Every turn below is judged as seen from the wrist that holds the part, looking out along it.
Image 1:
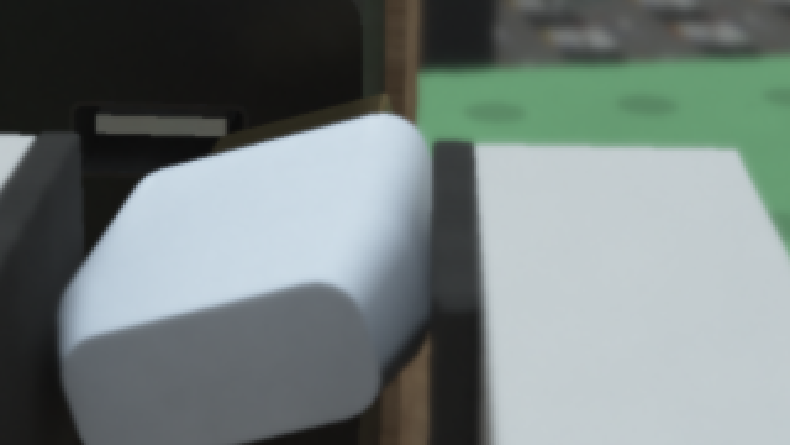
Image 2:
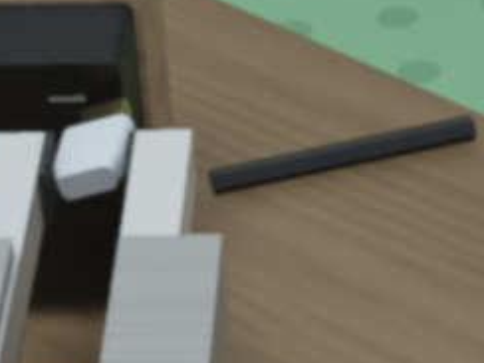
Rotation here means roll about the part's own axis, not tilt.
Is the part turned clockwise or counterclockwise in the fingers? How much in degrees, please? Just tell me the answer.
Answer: counterclockwise, 17°
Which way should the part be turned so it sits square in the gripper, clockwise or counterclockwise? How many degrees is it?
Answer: clockwise, 17°
